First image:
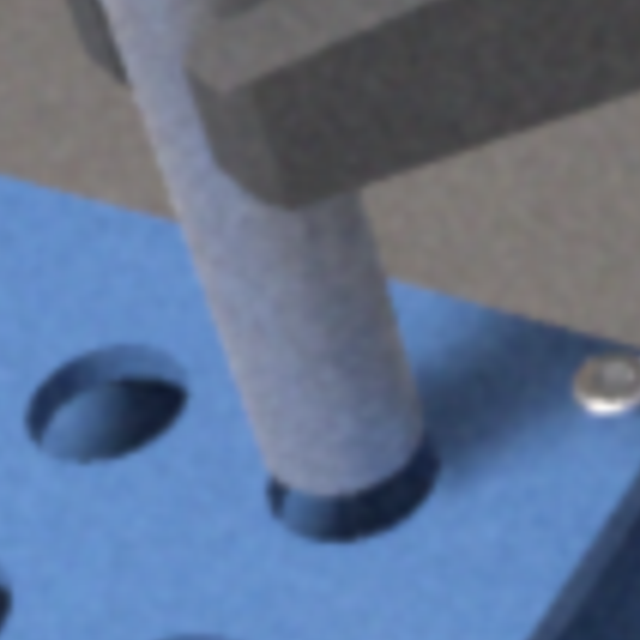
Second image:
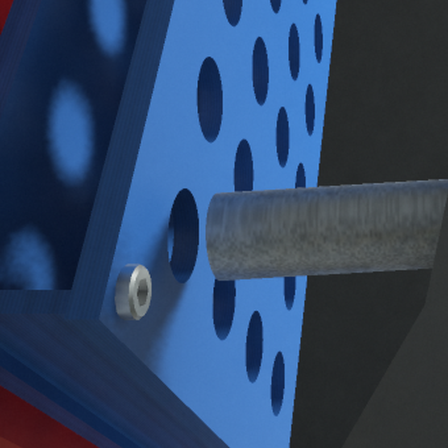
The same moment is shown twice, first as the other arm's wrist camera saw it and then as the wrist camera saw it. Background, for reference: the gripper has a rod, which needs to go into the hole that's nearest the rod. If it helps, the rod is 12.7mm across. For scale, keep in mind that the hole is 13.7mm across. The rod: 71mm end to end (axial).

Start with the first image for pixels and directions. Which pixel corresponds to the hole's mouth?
(353, 477)
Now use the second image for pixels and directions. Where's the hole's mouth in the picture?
(184, 235)
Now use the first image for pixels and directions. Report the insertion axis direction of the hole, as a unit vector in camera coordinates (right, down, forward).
[0.12, 0.69, 0.71]
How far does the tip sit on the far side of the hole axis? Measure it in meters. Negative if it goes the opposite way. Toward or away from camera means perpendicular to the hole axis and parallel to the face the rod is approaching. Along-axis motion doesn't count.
0.000
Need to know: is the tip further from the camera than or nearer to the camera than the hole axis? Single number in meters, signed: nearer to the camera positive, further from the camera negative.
0.000
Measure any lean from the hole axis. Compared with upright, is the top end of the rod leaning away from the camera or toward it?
toward
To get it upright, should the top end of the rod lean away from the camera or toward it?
away
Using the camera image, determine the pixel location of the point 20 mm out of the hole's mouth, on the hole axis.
(293, 290)
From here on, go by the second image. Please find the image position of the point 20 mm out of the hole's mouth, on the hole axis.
(322, 235)
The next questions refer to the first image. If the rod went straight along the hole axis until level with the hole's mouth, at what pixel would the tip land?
(356, 476)
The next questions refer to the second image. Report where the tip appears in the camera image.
(220, 236)
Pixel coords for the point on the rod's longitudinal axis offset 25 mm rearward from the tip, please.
(392, 226)
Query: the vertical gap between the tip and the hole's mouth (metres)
0.005 m
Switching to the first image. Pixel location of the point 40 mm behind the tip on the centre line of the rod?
(216, 28)
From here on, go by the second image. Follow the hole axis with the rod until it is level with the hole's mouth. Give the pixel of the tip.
(183, 236)
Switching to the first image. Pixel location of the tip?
(341, 429)
